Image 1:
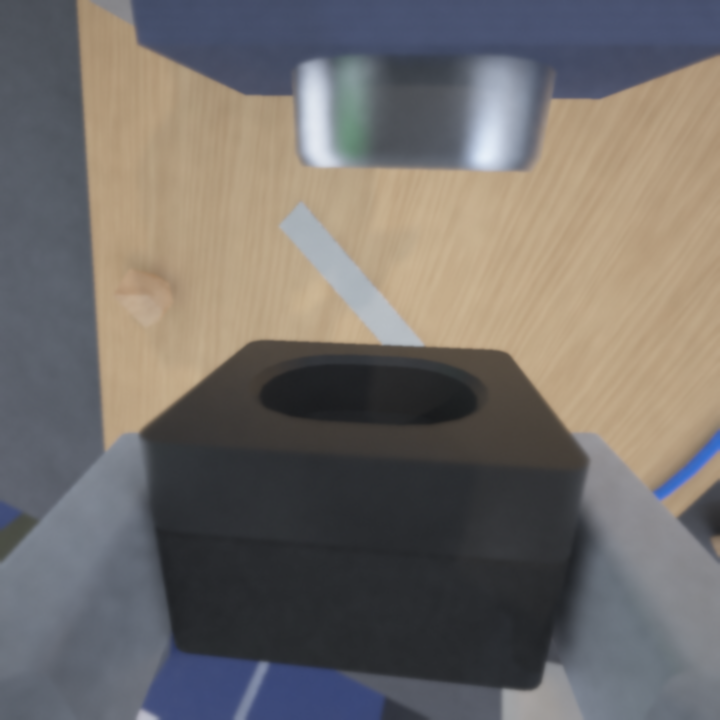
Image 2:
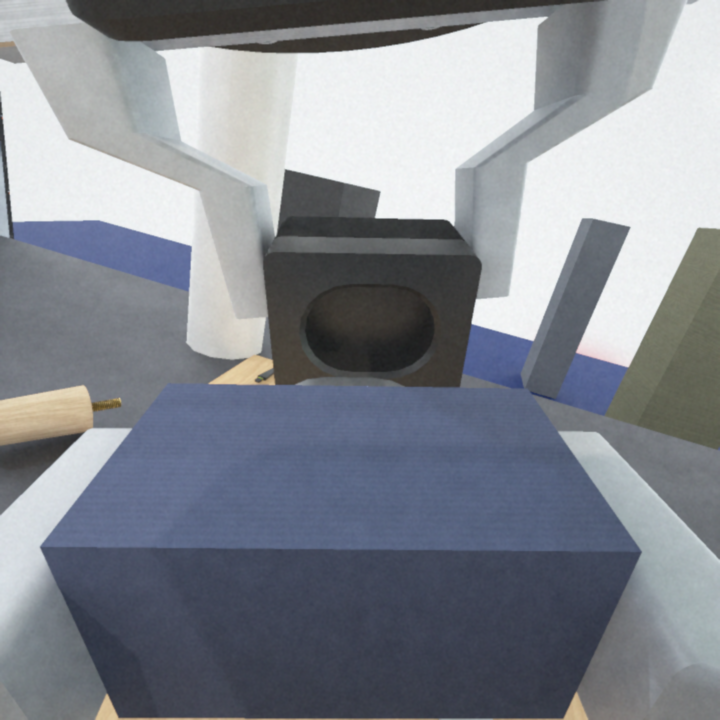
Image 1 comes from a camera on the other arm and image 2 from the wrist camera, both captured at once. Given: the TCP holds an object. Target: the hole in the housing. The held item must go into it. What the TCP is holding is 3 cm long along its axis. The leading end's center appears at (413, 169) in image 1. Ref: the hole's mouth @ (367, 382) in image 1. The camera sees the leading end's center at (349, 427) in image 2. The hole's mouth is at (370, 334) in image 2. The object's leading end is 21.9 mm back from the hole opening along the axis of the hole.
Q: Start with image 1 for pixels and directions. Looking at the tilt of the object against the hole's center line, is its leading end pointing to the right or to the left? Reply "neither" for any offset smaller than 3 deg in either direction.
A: neither
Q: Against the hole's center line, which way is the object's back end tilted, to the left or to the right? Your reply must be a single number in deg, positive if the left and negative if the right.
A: -1
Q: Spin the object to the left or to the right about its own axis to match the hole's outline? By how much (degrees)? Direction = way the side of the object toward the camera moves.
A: 0 deg
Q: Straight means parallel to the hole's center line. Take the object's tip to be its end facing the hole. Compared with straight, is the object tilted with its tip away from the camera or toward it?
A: It's tilted with its tip away from the camera.
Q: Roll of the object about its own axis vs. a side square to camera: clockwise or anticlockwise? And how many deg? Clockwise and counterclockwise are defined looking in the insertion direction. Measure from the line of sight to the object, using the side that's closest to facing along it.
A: Anticlockwise, 1 deg
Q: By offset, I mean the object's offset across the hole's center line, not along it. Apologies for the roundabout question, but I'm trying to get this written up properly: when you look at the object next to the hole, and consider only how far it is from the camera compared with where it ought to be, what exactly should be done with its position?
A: Move it closer to the camera
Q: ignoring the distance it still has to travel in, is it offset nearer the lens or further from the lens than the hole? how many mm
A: further from the lens, 3 mm
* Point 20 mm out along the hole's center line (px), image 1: (372, 187)
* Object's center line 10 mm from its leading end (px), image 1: (421, 47)
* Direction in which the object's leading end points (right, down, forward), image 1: [-0.02, 0.91, 0.41]
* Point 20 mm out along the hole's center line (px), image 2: (376, 402)
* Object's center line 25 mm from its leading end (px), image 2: (345, 592)
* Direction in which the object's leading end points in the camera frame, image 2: [-0.01, -0.45, 0.89]
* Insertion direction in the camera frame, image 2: [-0.02, -0.53, 0.84]
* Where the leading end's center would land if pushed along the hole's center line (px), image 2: (348, 348)
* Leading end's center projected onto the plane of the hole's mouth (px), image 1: (403, 375)
